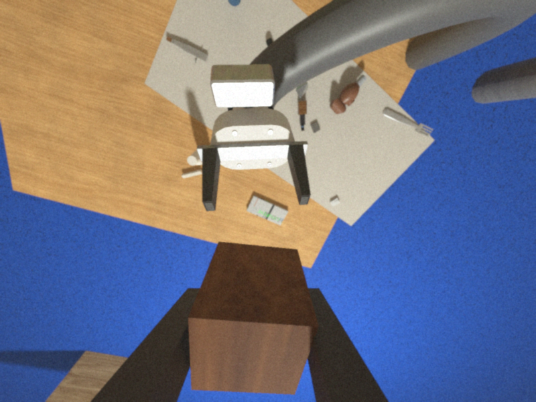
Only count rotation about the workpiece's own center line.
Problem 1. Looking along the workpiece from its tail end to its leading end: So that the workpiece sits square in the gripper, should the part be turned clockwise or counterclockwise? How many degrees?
Counterclockwise, 8°
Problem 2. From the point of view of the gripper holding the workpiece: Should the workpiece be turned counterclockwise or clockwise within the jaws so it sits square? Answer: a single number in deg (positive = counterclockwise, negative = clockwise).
8
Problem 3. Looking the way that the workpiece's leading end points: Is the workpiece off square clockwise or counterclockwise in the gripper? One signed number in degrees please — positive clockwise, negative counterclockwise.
8
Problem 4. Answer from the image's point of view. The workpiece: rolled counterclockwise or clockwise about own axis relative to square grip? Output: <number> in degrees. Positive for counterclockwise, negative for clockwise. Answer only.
-8
